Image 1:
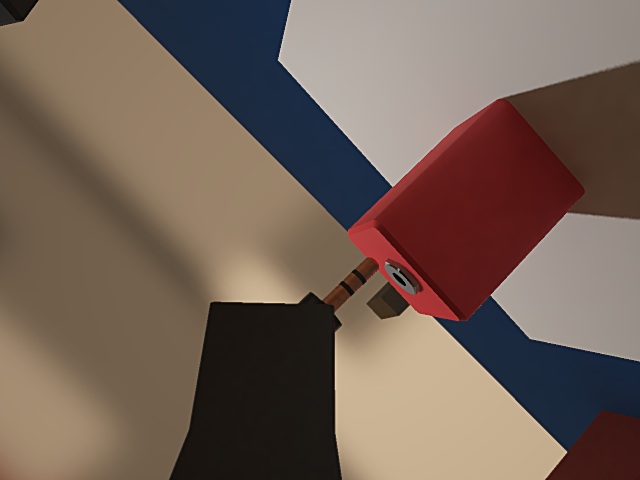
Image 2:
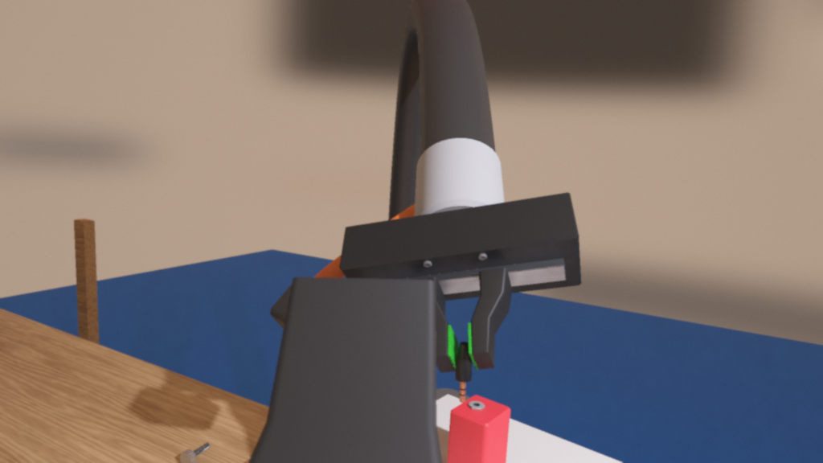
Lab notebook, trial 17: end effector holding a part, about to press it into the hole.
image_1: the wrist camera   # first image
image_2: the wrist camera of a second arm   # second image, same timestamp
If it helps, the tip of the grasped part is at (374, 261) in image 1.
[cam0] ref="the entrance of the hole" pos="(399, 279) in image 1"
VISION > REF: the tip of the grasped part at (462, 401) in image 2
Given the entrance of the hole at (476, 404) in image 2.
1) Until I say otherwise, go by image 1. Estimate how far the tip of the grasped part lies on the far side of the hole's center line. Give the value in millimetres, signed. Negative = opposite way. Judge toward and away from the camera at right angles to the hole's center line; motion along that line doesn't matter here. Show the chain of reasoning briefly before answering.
Image 1: leading end at (374, 261), hole at (399, 279)
Image 2: leading end at (462, 401), hole at (476, 404)
Let g be the gap along the axis, d the offset away from image 1's camera, and s the offset to the right in image 1
s ≈ -6.3 mm
In image 1 it looks 0.9 mm out along the axis: 0.97 g + 0.24 d + 0.01 s = 0.9
In image 2 it looks -8.3 mm across the axis (right is positive): 0.95 d + 0.3 s = -8.3
Solving: g = 2.7 mm, d = -6.7 mm
Final answer: -6.7

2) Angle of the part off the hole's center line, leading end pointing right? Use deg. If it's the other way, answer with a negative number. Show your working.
Leading end at (374, 261)
10 mm back along its center line: (340, 295)
If it were straight, that would be at (340, 295)
The difference has a component of 0.6 px left
At about 4.98 px/mm, that's 0.6 / 4.98 = 0.1 mm
Its tail end leans asin(0.1 / 10) = 1° that way, so its leading end points right
Final answer: 1

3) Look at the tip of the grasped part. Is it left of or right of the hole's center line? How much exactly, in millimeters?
Left, 6.3 mm
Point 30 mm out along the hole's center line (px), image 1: (300, 379)
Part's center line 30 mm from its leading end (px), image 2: (464, 352)
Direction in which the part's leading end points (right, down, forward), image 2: [-0.03, 0.99, 0.15]
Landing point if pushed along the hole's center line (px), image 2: (461, 406)
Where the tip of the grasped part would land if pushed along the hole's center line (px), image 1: (383, 252)

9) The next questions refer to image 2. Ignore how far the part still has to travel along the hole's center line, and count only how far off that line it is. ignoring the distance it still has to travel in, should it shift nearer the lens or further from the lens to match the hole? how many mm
further from the lens, 3.8 mm

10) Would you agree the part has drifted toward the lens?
Yes
